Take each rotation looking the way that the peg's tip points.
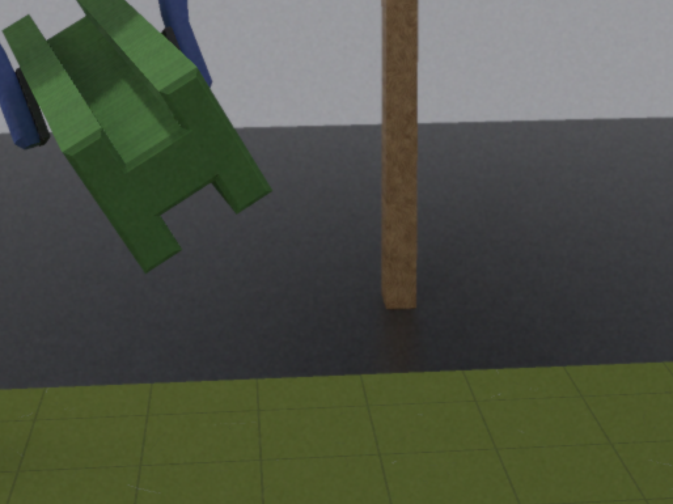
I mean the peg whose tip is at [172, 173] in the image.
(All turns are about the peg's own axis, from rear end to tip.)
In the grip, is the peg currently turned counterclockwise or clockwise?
clockwise
